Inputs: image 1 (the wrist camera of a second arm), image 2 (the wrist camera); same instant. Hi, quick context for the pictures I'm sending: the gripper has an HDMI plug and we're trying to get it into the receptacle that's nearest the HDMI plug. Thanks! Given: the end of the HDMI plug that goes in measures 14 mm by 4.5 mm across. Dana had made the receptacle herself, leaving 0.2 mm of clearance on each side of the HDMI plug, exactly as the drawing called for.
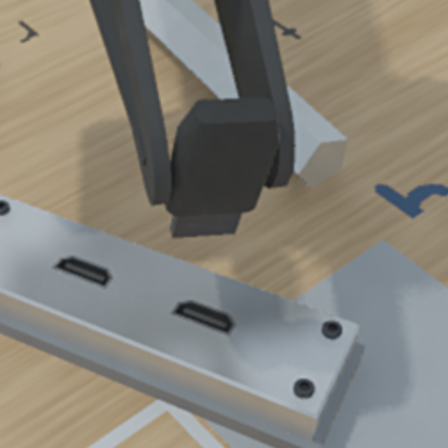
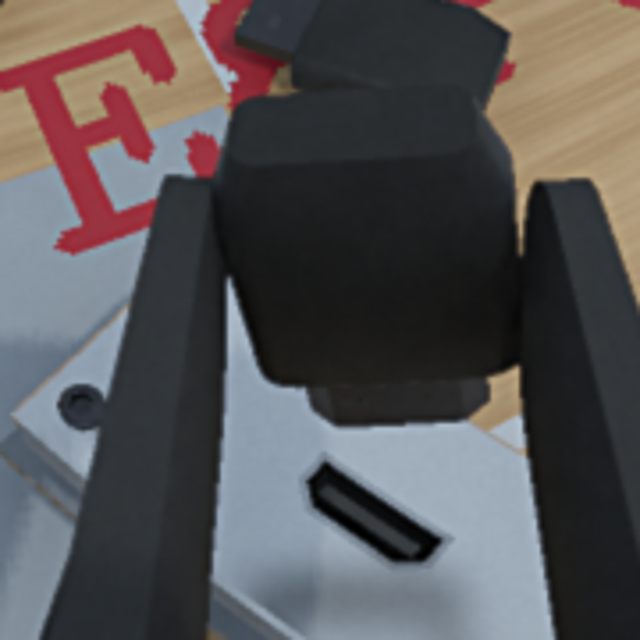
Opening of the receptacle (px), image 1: (205, 315)
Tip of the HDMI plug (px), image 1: (201, 228)
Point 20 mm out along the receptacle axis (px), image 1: (207, 260)
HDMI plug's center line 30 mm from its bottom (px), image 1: (230, 128)
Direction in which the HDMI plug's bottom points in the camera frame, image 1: [-0.14, 0.50, 0.86]
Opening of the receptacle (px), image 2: (368, 518)
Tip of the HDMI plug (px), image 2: (401, 403)
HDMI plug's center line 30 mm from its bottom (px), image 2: (358, 170)
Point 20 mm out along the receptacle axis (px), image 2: (373, 452)
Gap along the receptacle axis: 30.9 mm
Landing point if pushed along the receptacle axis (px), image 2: (387, 515)
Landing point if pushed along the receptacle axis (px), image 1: (198, 318)

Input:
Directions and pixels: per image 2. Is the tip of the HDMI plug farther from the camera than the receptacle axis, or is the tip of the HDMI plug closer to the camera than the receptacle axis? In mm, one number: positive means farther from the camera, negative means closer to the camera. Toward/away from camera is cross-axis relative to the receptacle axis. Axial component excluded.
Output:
0.5

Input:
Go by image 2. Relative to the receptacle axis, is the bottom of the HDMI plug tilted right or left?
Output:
Right

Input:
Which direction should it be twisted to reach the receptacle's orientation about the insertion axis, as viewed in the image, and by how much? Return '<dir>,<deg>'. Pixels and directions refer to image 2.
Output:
clockwise,37.7

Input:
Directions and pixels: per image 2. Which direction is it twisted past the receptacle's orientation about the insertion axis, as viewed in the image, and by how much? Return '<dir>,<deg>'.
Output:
counterclockwise,37.7

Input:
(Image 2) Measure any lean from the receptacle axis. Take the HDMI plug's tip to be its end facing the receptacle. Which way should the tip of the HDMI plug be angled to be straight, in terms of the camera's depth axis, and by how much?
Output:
Away from the camera, 7.1°

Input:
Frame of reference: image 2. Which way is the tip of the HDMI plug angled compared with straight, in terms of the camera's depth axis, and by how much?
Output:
Toward the camera, 7.1°

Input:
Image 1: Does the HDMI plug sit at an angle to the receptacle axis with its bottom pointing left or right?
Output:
Left

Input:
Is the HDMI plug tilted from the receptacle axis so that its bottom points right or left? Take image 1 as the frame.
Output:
Left
